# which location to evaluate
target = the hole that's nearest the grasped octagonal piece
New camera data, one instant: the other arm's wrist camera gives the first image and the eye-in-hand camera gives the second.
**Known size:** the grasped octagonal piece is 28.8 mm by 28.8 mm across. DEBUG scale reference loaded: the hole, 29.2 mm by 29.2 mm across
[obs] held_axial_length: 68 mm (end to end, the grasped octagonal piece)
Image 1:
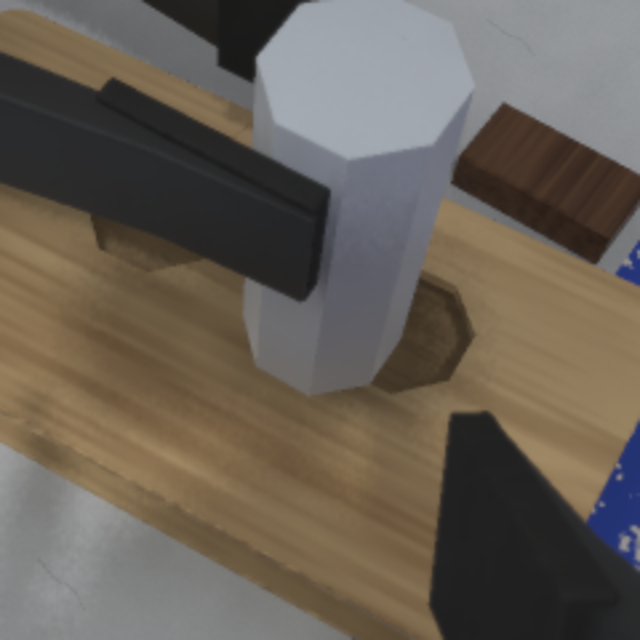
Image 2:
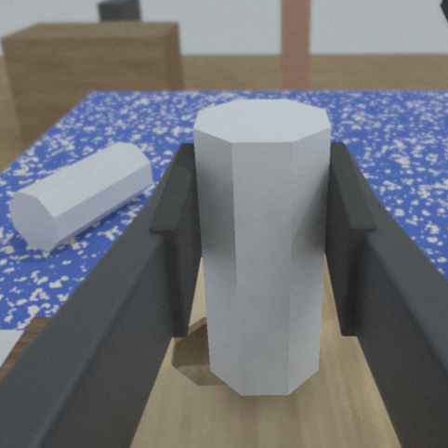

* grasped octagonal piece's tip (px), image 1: (321, 326)
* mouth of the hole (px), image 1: (397, 326)
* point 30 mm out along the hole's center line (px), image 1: (422, 237)
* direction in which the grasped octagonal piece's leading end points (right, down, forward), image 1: [0.04, 0.37, 0.93]
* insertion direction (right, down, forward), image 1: [0.04, 0.37, 0.93]
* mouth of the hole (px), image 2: (221, 347)
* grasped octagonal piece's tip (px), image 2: (264, 354)
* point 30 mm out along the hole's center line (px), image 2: (216, 264)
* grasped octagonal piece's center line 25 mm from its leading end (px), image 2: (263, 280)
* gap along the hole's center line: 7.6 mm
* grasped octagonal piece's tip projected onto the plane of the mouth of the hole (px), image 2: (264, 374)
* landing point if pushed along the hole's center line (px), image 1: (317, 347)
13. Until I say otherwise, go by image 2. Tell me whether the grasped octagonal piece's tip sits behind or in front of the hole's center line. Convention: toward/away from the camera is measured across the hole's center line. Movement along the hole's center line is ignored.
in front
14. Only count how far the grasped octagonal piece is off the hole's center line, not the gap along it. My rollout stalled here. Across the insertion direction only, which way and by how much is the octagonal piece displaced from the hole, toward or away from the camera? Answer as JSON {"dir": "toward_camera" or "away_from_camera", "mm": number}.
{"dir": "toward_camera", "mm": 11.6}
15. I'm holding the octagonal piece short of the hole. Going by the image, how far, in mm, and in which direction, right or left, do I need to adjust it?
12.3 mm, left
